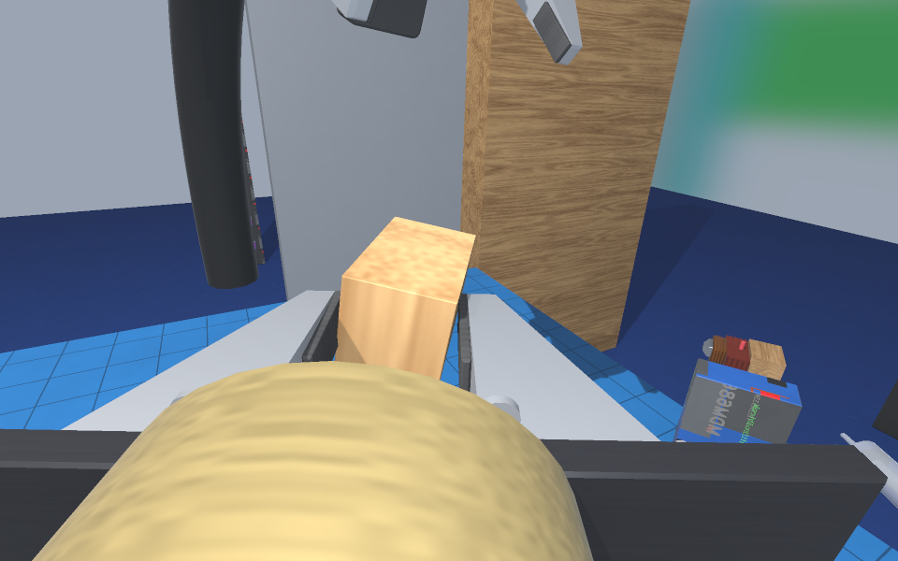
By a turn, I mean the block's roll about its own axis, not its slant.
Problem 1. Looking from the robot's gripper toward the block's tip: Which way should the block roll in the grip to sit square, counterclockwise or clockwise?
Counterclockwise
